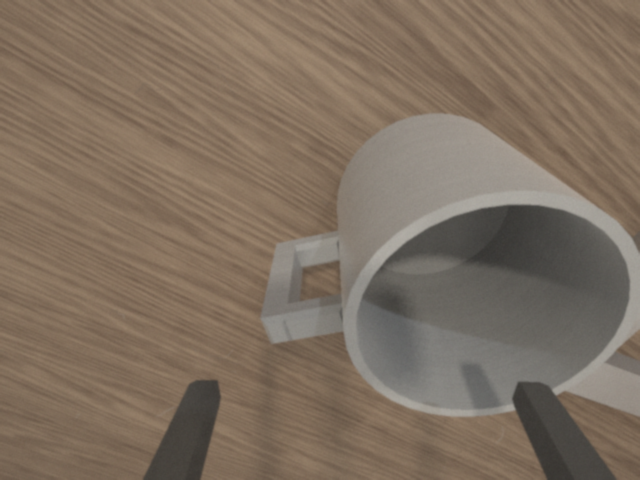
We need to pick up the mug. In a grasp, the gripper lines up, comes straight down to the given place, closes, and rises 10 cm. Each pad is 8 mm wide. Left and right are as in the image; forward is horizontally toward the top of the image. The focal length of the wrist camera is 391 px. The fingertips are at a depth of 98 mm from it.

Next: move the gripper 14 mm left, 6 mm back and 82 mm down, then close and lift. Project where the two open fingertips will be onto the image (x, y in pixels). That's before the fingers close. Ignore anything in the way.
(233, 243) and (401, 243)

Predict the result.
It's held firmly, and lifts cleanly.

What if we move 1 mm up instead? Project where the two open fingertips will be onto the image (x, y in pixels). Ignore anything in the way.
(218, 390) and (515, 392)

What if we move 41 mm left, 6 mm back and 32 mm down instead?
(119, 320) and (343, 320)

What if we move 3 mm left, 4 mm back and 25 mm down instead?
(228, 331) and (466, 332)
